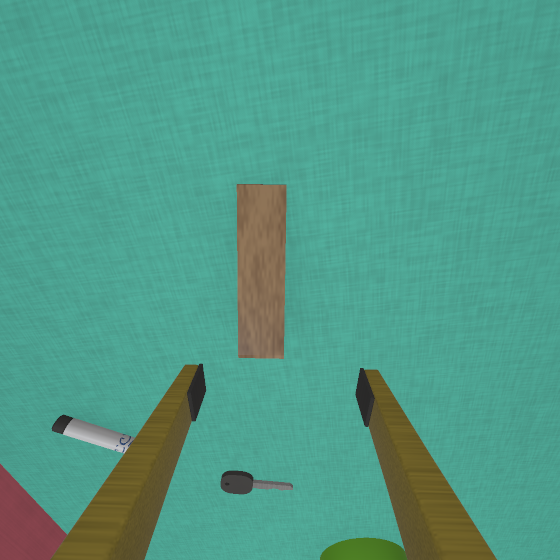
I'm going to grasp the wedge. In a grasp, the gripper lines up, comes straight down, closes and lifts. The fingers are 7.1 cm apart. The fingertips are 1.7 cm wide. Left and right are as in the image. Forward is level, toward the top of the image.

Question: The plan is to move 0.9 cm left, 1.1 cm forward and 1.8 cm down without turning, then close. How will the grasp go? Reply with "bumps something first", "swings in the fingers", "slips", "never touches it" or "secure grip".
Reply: secure grip

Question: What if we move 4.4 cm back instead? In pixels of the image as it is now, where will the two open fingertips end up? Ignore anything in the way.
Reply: (214, 438) and (347, 442)
